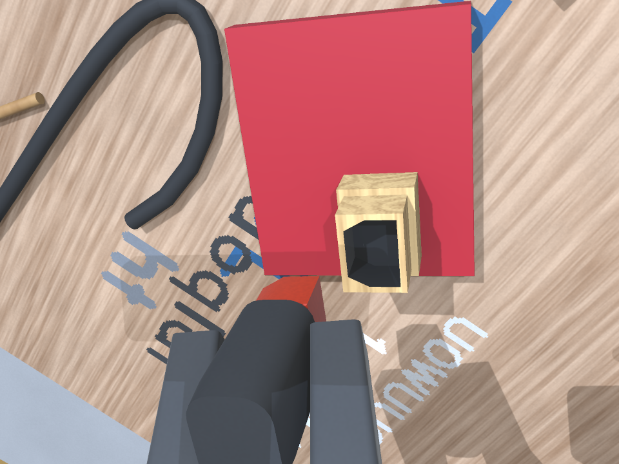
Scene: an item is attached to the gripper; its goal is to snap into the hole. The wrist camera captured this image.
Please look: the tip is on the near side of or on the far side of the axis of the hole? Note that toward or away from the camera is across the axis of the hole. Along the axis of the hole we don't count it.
Far side

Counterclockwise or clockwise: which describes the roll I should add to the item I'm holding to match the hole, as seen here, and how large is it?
Clockwise, 2°.

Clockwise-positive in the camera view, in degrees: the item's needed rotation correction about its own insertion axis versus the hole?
2°

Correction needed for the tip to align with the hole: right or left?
Right

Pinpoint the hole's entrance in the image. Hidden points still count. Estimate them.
[371, 254]

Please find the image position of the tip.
[296, 312]

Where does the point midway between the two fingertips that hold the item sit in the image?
[272, 345]

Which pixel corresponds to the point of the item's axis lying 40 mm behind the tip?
[240, 436]

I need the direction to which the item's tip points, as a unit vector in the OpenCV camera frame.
[0.22, -0.42, 0.88]

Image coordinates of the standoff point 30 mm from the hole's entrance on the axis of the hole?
[353, 314]

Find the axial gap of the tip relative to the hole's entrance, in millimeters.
31 mm

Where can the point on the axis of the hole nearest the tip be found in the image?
[352, 317]

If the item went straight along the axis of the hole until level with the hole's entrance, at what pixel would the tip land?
[324, 251]

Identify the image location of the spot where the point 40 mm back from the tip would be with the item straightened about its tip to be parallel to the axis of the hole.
[240, 436]

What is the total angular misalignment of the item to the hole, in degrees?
0°
